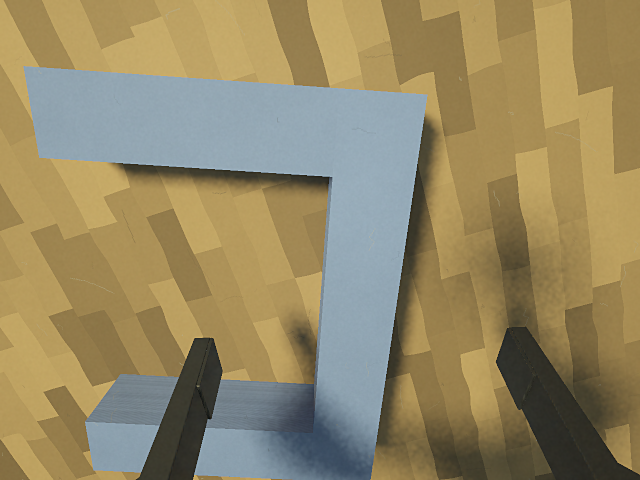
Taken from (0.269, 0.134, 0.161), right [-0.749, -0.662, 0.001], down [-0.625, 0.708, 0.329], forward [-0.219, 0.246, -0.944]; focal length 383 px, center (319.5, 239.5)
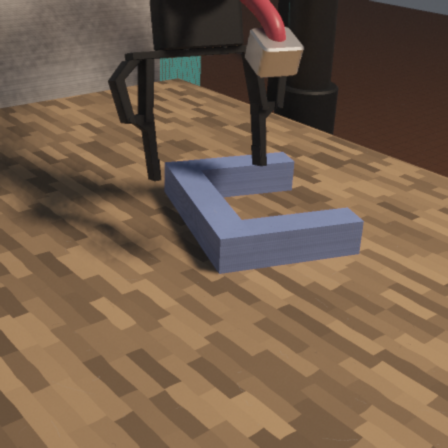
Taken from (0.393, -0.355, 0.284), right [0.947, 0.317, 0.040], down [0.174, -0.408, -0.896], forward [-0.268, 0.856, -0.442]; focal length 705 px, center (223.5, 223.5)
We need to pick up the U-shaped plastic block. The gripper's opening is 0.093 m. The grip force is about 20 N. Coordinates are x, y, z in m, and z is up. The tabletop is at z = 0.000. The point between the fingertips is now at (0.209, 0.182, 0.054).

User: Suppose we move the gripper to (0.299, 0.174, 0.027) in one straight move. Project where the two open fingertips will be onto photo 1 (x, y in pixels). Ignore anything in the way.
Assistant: (37, 142) and (310, 131)

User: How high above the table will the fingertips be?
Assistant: 0.027 m

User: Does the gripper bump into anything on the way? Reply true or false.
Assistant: true

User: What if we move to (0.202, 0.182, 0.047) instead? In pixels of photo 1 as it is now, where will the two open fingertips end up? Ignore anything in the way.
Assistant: (238, 354) and (504, 345)

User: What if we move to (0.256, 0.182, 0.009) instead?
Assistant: (152, 224) and (377, 215)

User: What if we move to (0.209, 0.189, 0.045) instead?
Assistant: (213, 351) and (474, 342)

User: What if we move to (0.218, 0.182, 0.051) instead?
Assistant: (197, 332) and (477, 323)

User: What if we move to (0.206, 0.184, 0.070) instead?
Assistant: (210, 397) and (529, 387)
